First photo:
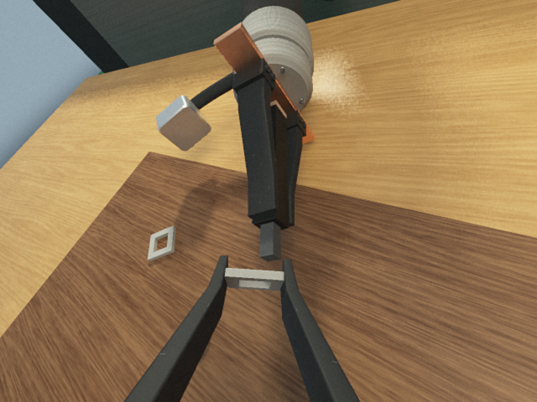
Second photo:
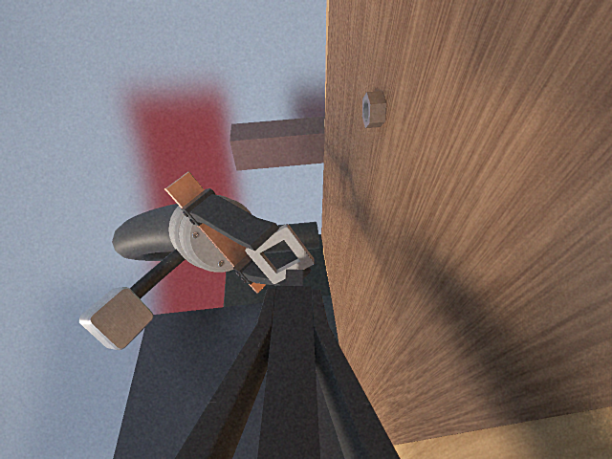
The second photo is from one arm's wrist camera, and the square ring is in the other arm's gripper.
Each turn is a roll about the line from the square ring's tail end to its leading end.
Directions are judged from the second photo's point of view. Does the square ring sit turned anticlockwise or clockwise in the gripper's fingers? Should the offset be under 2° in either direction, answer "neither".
neither
